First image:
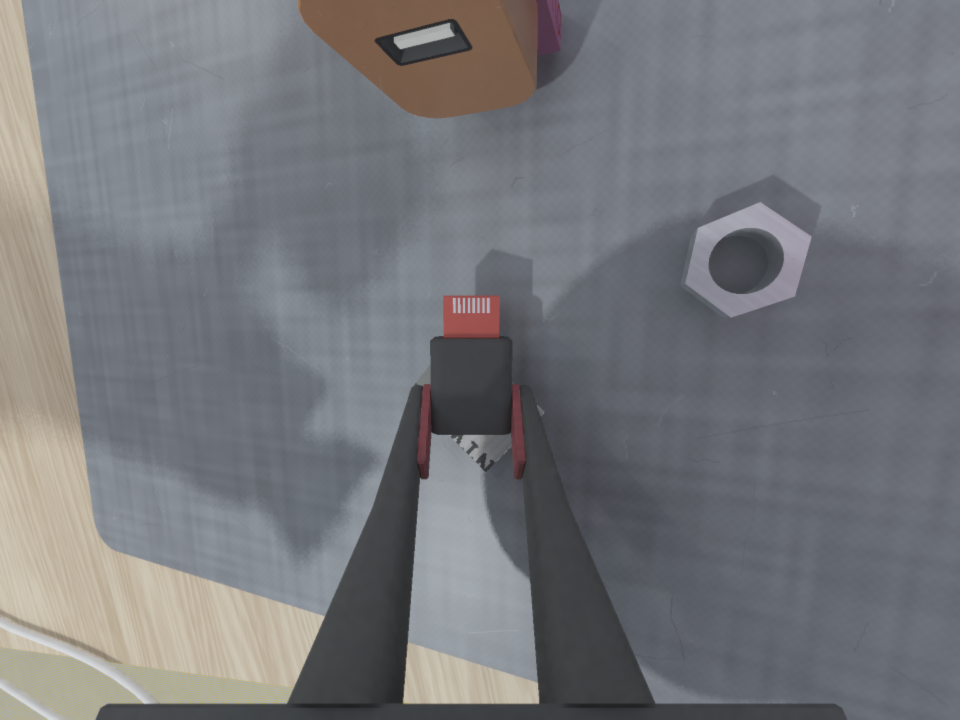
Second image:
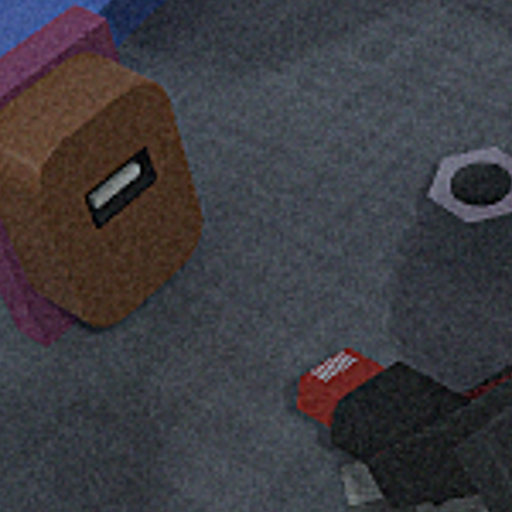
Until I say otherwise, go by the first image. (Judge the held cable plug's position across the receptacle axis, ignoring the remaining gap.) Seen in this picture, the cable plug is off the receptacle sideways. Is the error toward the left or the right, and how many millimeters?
Toward the right, 8.9 mm

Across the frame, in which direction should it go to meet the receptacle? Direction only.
left

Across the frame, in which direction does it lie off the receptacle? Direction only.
right

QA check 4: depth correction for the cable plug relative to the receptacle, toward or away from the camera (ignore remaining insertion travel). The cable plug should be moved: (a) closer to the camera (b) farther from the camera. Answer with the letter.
a

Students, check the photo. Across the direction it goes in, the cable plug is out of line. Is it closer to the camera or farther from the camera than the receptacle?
Farther
